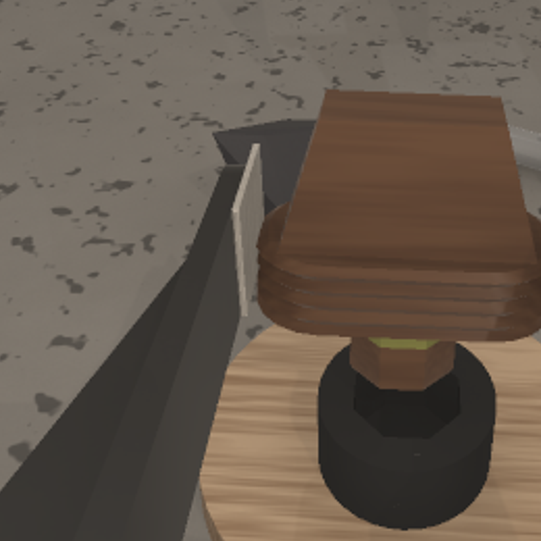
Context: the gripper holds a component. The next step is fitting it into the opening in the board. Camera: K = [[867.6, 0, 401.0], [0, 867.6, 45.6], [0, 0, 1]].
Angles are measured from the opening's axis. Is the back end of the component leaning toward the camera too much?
No
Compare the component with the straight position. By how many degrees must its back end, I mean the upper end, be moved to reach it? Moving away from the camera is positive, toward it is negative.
-6°
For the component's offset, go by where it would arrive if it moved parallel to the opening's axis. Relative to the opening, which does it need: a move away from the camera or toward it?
toward
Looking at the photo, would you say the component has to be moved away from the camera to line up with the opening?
No
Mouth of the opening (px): [407, 393]
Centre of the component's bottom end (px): [401, 355]
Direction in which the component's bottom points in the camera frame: [-0.04, 0.94, 0.33]
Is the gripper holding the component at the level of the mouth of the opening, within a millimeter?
No
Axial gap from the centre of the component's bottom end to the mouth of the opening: 0.0081 m
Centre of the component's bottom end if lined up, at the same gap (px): [409, 362]
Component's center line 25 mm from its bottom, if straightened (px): [406, 250]
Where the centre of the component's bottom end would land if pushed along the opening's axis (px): [400, 386]
